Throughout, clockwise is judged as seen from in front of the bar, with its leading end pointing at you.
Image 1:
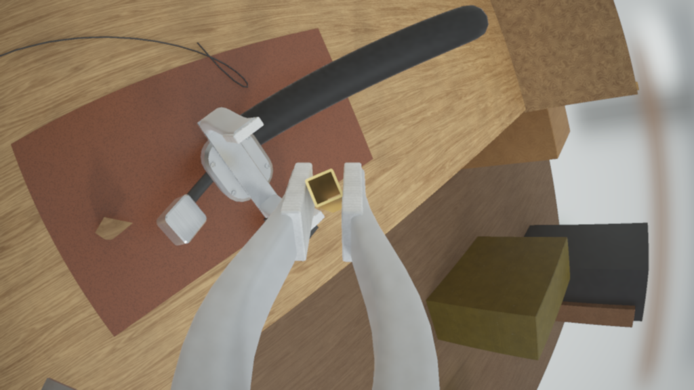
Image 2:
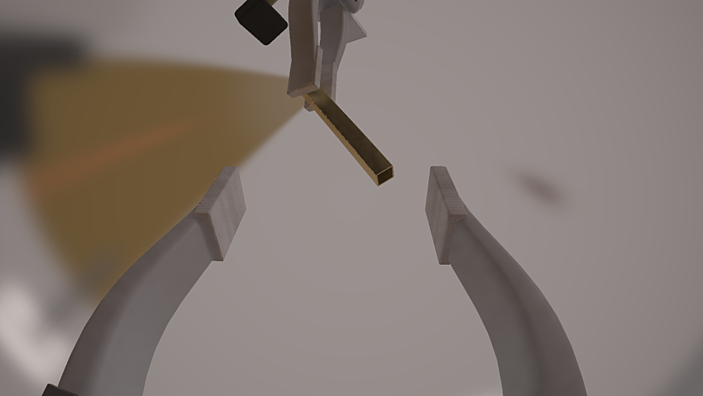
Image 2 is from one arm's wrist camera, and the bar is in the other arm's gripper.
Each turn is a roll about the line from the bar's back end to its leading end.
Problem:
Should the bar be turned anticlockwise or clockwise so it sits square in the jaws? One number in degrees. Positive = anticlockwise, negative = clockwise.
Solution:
23
